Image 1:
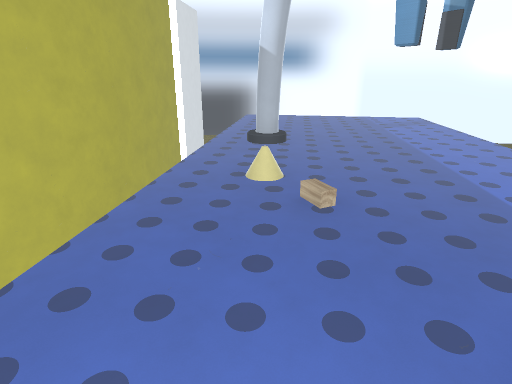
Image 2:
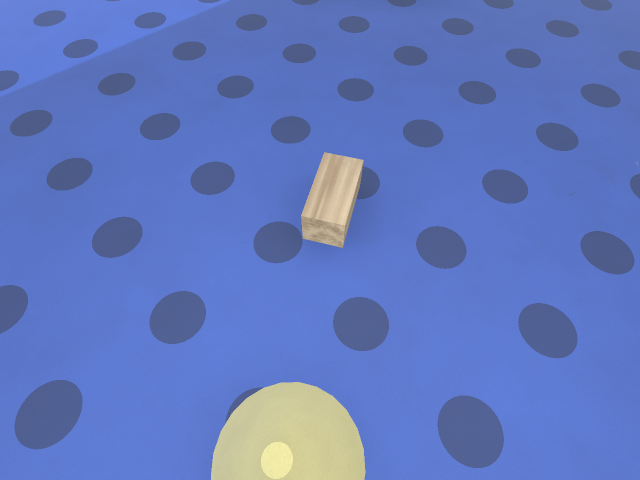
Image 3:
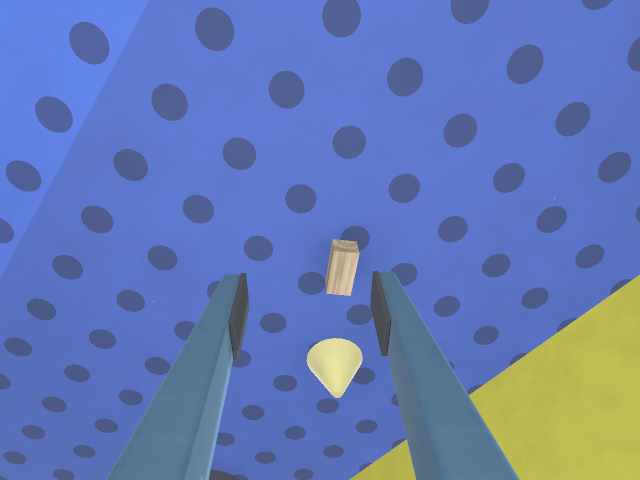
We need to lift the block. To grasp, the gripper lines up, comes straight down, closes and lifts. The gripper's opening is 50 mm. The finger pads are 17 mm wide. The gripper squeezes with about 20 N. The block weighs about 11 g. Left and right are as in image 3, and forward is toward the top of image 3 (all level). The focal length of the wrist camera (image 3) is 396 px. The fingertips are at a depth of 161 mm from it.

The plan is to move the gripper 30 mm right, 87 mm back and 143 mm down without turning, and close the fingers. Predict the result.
It's held firmly, and lifts cleanly.

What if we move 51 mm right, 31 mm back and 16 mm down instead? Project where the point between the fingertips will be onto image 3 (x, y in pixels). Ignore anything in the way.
(415, 320)

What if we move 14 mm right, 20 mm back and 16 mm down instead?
(339, 301)

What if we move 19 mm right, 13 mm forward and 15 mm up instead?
(362, 283)

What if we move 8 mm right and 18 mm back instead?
(328, 323)

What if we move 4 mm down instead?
(309, 283)

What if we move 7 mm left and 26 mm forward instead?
(289, 232)

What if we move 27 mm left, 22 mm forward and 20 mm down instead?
(244, 219)
